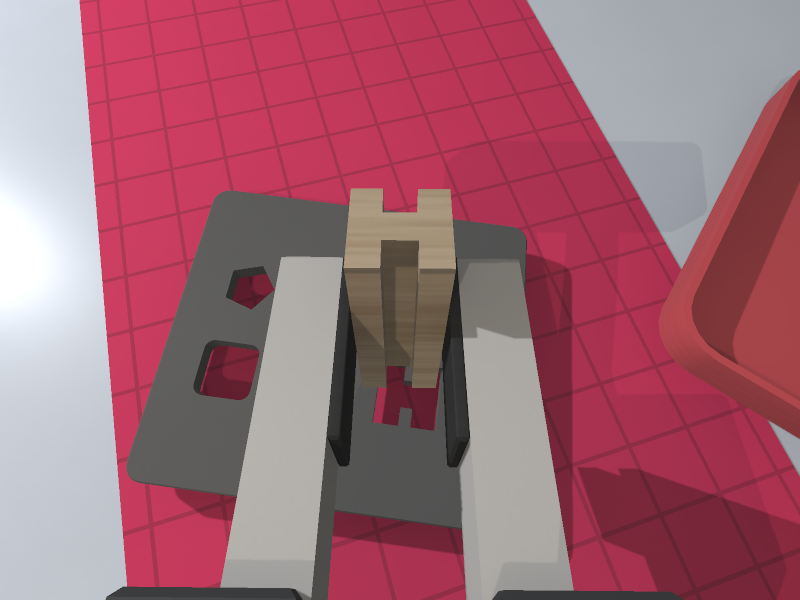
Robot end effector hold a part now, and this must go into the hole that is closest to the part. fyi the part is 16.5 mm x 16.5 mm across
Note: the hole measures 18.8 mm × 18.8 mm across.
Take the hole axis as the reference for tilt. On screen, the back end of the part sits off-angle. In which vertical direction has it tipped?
Up
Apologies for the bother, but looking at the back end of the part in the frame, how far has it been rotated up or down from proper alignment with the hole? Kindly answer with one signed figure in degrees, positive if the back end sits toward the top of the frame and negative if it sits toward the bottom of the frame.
+11°
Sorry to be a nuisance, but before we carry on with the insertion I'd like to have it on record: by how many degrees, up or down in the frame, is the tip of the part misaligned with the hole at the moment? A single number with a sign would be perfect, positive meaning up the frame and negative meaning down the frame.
-11°
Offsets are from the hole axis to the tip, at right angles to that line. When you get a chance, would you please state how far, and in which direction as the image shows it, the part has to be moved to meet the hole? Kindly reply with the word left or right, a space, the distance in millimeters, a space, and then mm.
right 3.5 mm
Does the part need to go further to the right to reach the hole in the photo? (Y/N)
Y
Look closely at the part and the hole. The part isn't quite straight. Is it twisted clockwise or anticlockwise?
anticlockwise
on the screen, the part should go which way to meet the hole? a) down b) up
a
